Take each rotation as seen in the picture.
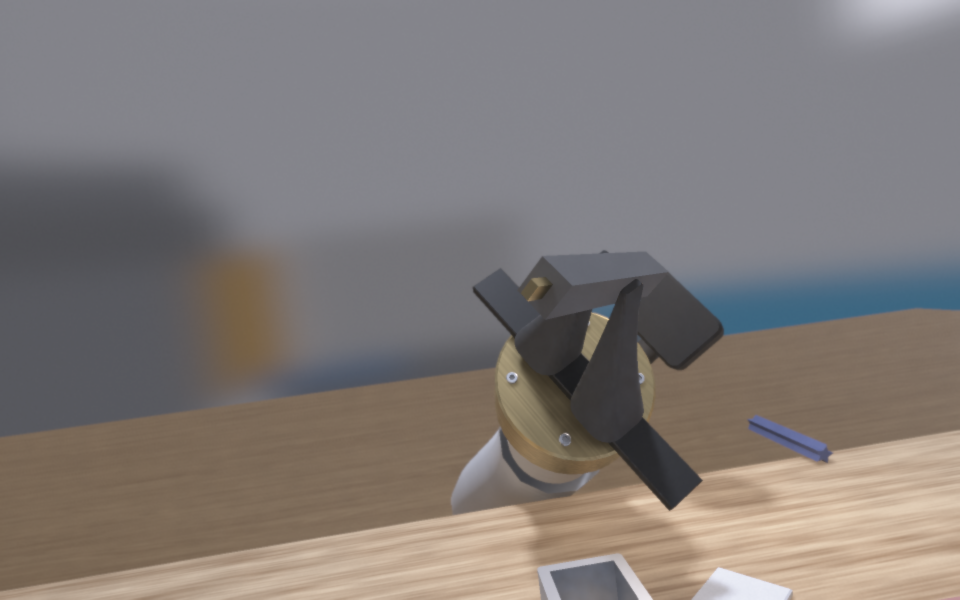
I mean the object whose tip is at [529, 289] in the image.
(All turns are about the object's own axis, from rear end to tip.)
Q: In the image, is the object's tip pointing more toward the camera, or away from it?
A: Toward
